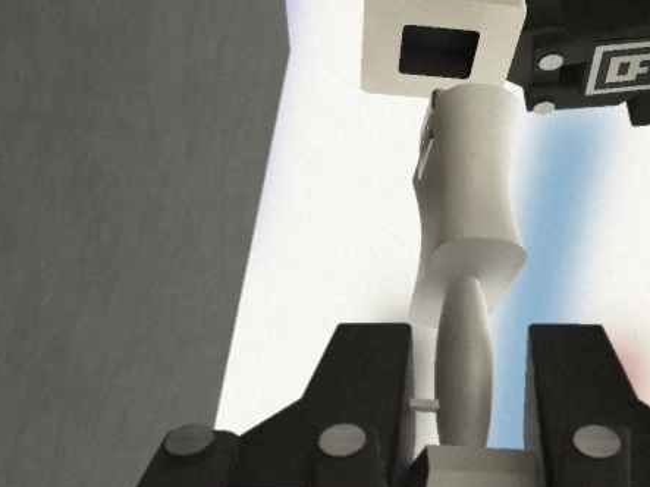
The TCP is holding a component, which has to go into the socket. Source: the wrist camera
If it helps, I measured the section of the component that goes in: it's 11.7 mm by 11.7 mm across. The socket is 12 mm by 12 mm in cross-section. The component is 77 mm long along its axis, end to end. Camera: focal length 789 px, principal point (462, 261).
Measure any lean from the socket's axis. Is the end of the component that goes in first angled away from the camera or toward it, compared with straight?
away
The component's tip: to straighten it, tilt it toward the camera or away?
Toward, by 2.0°.
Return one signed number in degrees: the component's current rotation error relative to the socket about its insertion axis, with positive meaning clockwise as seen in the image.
4.6
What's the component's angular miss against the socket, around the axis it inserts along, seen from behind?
4.6 degrees clockwise
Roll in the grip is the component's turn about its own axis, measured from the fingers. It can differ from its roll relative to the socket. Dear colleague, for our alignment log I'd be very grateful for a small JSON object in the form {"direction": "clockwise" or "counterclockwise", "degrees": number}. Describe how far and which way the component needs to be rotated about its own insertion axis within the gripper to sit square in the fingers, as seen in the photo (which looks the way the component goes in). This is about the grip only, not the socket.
{"direction": "counterclockwise", "degrees": 13.3}
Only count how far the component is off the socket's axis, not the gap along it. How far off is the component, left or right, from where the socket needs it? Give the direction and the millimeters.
3.8 mm right
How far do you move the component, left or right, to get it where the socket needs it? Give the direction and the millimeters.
3.8 mm left
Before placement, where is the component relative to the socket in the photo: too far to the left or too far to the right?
It's too far to the right.
